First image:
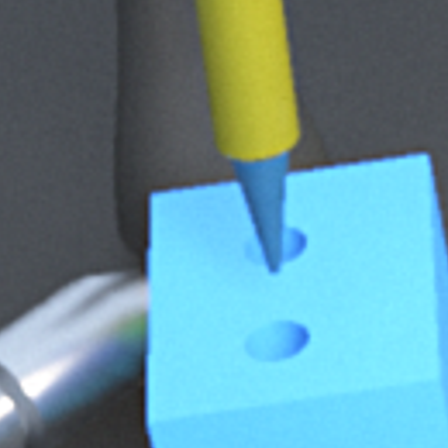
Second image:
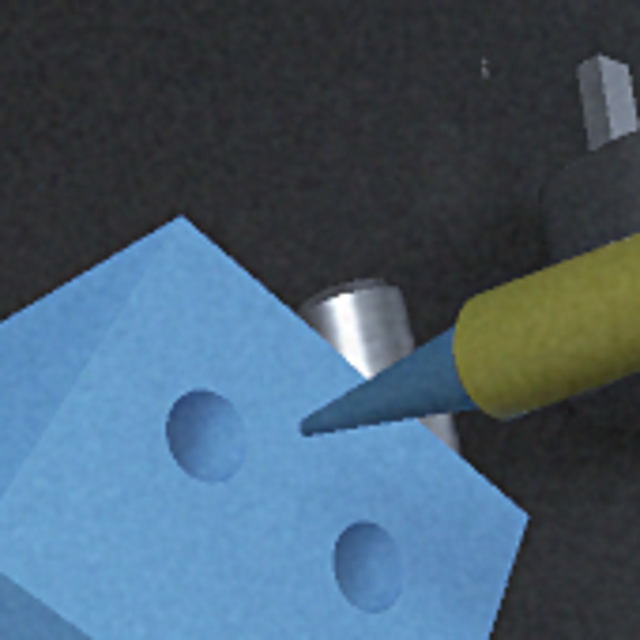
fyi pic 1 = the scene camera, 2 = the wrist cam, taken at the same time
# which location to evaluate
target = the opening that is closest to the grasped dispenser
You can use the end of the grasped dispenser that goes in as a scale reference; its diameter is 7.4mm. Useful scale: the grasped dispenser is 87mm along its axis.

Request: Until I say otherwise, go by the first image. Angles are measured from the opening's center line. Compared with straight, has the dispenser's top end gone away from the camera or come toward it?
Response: Away

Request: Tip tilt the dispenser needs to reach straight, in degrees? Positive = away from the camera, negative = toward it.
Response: +6°

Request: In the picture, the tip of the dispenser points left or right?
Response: left

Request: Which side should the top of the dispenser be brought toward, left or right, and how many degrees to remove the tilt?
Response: Left, 4°

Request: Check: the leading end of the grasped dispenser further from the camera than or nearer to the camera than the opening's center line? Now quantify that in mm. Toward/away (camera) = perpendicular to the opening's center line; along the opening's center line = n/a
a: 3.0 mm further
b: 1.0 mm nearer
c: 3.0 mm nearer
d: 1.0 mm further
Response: a

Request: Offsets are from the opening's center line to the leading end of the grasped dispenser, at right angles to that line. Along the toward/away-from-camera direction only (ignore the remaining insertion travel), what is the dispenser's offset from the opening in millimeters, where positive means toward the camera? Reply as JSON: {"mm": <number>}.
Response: {"mm": -3.0}
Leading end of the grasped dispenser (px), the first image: [275, 271]
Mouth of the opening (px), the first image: [277, 341]
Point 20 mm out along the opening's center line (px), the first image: [249, 214]
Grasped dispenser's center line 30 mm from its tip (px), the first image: [246, 60]
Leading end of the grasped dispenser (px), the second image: [305, 427]
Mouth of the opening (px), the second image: [207, 435]
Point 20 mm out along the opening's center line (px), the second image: [390, 333]
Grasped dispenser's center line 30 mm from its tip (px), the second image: [611, 312]
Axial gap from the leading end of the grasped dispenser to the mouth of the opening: 8.4 mm
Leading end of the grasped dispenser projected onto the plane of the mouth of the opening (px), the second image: [229, 469]
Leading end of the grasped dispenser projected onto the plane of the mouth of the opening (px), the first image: [286, 323]

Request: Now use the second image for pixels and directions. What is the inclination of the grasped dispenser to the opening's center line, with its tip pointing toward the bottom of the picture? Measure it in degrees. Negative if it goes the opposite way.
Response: -7
